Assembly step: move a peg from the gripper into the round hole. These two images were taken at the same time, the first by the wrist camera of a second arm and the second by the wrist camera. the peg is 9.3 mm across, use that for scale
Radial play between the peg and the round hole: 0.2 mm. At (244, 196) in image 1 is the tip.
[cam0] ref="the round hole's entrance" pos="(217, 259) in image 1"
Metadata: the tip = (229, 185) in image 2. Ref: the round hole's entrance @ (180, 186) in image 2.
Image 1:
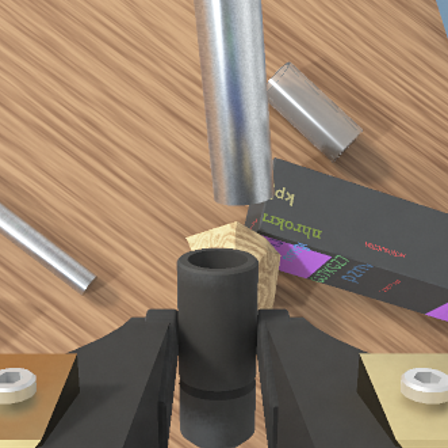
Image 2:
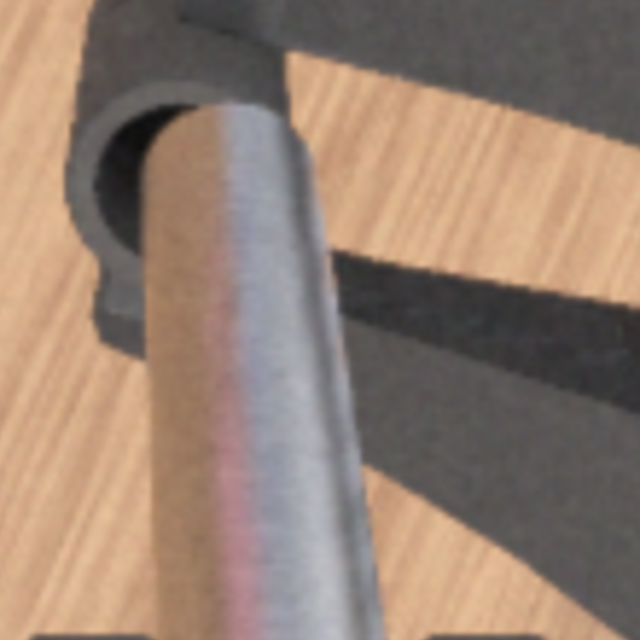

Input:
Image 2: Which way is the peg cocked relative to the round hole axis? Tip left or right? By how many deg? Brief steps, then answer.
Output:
Tip at (229, 185)
30 mm back along its center line: (254, 461)
If it were straight, that would be at (232, 393)
The difference has a component of 23.9 px right
At about 22.72 px/mm, that's 23.9 / 22.72 = 1.1 mm
Its tail end leans asin(1.1 / 30) = 2° that way, so its tip points left
Answer: left, 2°

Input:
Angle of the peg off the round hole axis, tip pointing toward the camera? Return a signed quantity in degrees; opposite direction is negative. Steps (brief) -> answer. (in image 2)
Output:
If it were straight, the peg would be seen about 18° from end-on
It's seen about 24° from end-on
Its tail end leans 24 - 18 = 6° away from the camera, so its tip points toward the camera
Answer: +6

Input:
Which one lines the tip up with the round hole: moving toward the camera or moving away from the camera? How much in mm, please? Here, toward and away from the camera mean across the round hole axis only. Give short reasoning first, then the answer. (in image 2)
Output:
Image 2: tip at (229, 185), round hole at (180, 186)
Image 1: tip at (244, 196), round hole at (217, 259)
Let g be the gap along the axis, d the offset away from image 2's camera, and s the offset to the right in image 2
s ≈ 2.7 mm
In image 2 it looks -0.1 mm out along the axis: 0.3 g + 0.95 d - 0.02 s = -0.1
In image 1 it looks 9.6 mm out along the axis: 0.95 g - 0.08 d - 0.3 s = 9.6
Solving: g = 10.7 mm, d = -3.4 mm
Answer: away, 3.4 mm
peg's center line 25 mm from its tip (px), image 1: (229, 23)
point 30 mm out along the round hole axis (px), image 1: (218, 63)
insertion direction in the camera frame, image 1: [0.00, 0.94, 0.34]
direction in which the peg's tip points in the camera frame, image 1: [0.10, 0.91, 0.39]
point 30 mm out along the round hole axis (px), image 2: (173, 379)
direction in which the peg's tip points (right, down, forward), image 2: [-0.04, -0.48, 0.87]
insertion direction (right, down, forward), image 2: [-0.01, -0.38, 0.92]
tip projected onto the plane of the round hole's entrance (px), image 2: (229, 127)
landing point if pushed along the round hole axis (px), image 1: (243, 262)

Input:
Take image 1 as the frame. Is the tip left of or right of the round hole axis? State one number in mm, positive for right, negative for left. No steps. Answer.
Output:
+4.1

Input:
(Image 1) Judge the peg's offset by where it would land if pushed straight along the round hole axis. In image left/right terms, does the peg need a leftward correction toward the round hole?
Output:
Yes
